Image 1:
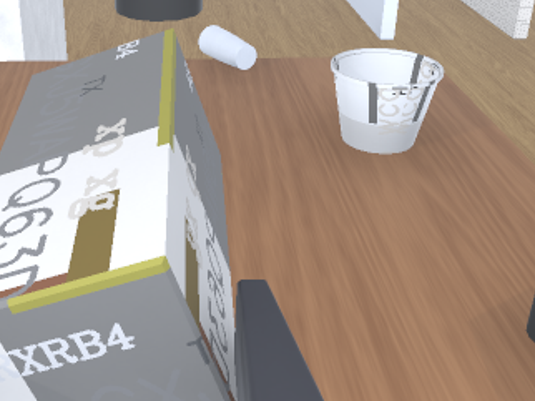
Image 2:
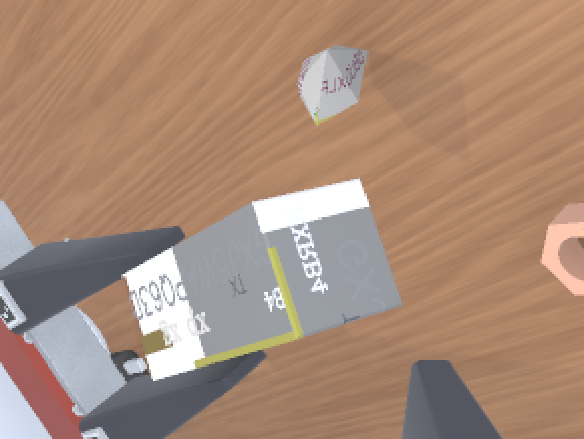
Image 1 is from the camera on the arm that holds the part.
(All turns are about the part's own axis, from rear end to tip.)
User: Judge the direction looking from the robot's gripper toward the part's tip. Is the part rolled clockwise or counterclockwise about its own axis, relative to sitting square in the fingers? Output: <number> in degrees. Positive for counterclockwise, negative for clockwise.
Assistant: +19.2
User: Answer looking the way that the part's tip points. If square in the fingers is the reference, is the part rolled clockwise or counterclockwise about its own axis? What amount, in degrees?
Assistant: 19.2° counterclockwise
